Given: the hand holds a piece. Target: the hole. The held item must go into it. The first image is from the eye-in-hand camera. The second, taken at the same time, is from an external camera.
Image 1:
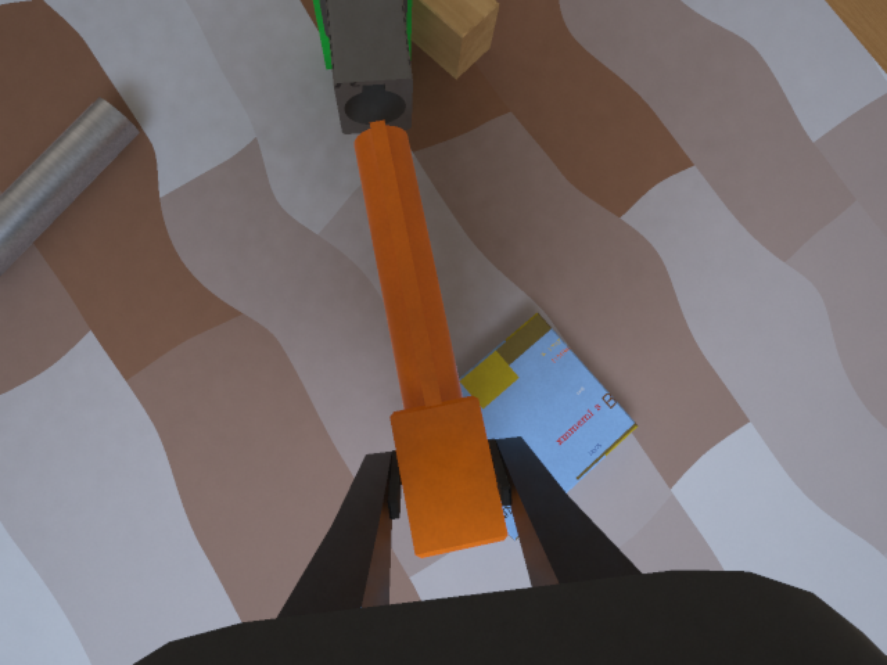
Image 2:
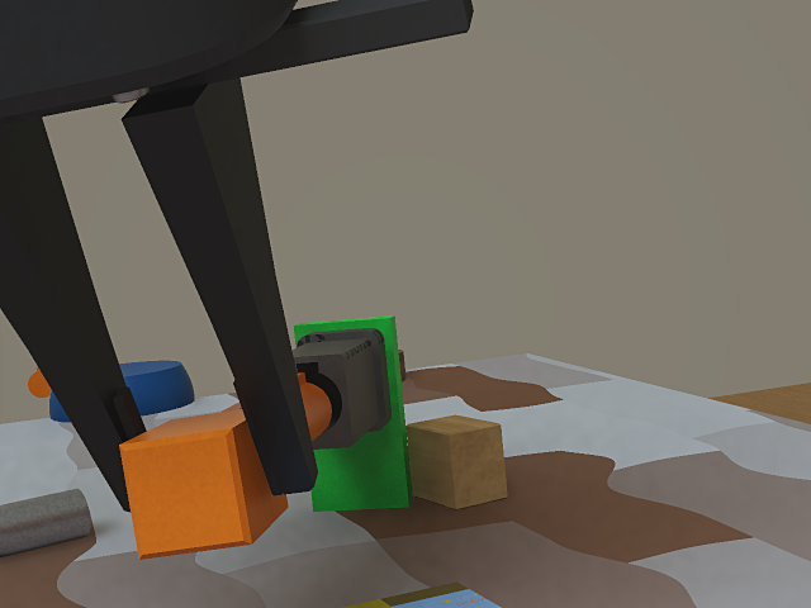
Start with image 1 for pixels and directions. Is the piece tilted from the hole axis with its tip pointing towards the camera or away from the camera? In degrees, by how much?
away, 2 degrees
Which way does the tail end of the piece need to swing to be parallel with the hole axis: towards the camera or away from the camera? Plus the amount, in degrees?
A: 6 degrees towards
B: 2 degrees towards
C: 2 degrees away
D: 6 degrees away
C
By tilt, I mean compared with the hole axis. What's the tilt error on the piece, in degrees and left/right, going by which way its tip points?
5° left
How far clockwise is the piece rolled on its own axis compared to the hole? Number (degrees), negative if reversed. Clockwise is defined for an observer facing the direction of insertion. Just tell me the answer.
-4
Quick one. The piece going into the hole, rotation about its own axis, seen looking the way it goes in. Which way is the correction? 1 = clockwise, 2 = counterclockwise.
1
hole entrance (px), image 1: (375, 108)
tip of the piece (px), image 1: (381, 141)
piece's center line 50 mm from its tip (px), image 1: (419, 334)
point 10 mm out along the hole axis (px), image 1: (379, 145)
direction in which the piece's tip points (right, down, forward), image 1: [-0.20, -0.96, 0.21]
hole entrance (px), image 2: (311, 403)
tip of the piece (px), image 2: (303, 410)
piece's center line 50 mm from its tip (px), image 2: (253, 446)
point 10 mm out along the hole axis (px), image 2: (299, 410)
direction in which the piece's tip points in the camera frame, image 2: [0.12, -0.06, 0.99]
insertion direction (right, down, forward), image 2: [0.19, -0.10, 0.98]
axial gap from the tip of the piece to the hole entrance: 8.9 mm
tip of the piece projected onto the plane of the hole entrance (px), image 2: (313, 404)
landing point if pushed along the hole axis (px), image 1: (377, 108)
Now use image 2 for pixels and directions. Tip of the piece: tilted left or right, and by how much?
Left by 4°
